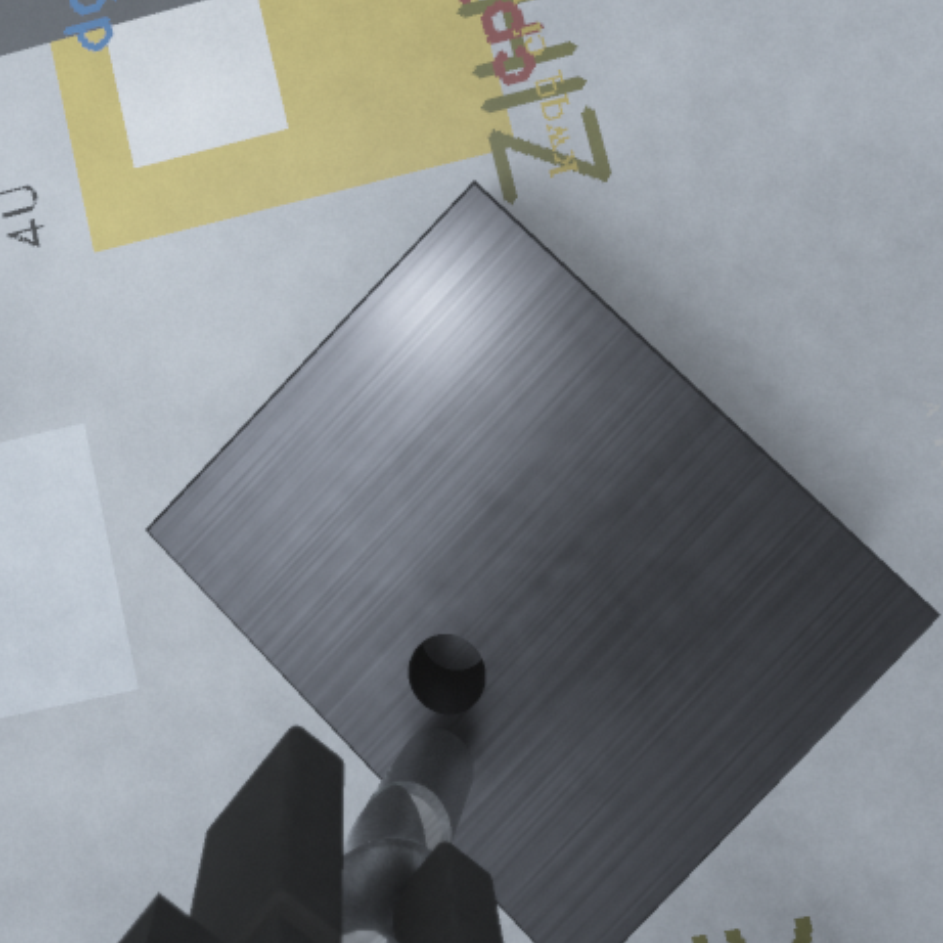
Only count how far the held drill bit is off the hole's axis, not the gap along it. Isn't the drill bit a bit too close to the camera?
No
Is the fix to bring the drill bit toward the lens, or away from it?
Toward the lens, 11.4 mm.
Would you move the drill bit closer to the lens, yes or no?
Yes
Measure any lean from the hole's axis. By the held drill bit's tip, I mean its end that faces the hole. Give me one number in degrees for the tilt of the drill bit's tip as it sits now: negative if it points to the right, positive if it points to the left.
-4°
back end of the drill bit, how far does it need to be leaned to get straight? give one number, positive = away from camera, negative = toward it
+10°
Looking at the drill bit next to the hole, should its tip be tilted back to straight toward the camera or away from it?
Its tip should be tilted back toward the camera.
